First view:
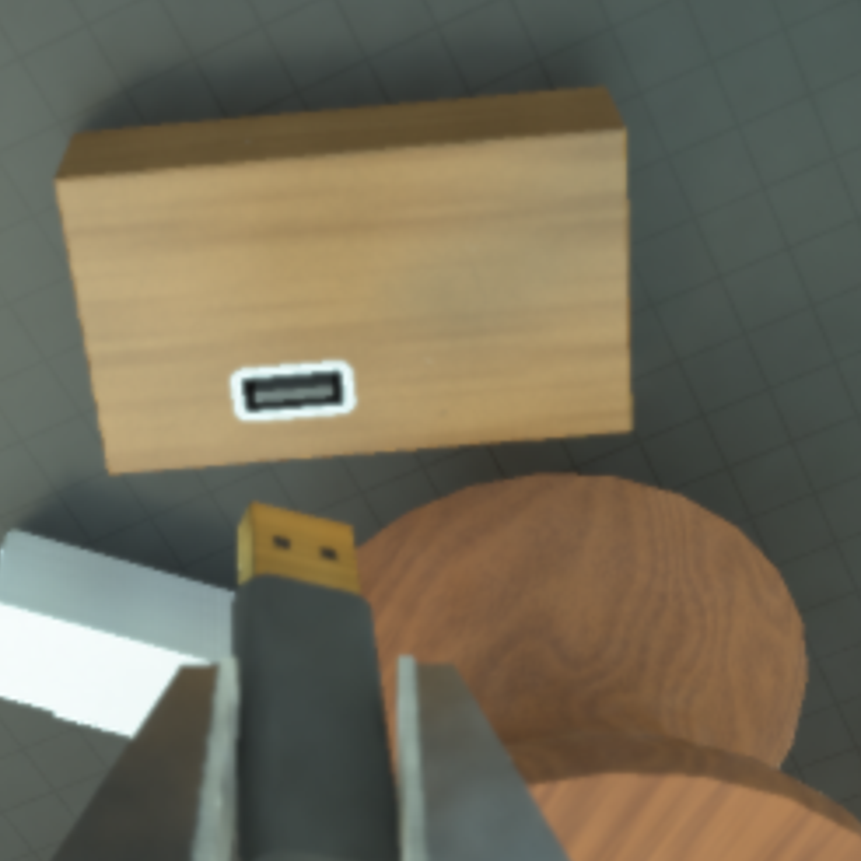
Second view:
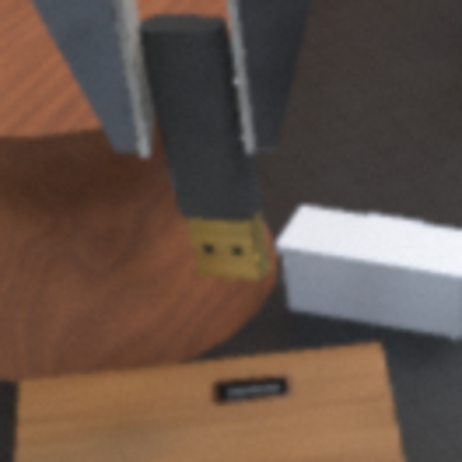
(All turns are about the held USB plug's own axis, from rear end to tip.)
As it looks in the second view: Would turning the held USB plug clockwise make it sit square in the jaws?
No
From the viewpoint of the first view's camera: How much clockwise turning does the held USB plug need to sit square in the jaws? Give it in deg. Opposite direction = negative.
-22
